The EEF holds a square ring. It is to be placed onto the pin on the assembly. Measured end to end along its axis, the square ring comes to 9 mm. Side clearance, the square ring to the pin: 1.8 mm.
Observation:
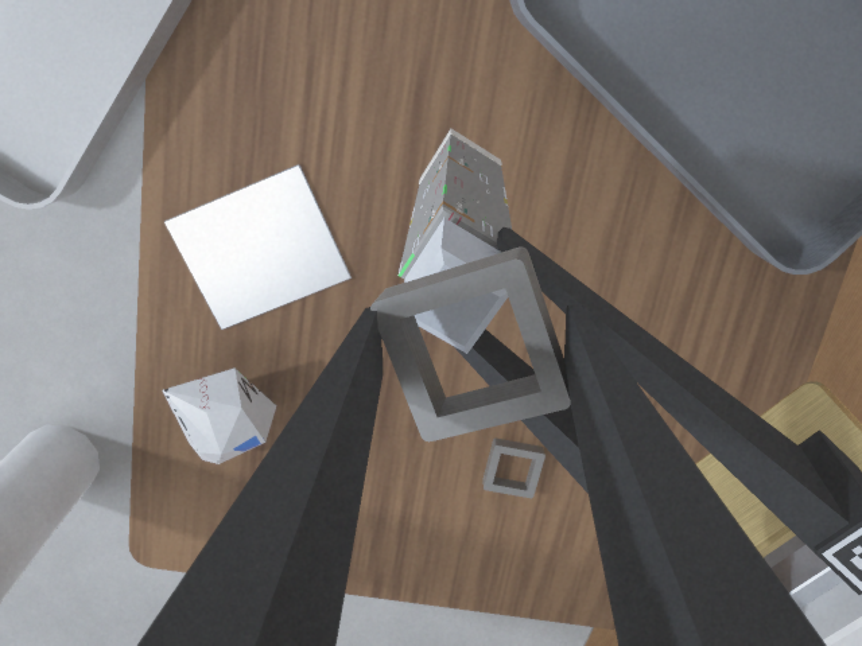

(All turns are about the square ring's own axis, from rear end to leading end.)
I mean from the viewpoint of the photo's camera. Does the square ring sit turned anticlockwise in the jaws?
yes
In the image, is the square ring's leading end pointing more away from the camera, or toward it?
away
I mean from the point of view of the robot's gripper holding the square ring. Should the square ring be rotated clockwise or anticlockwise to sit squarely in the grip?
clockwise
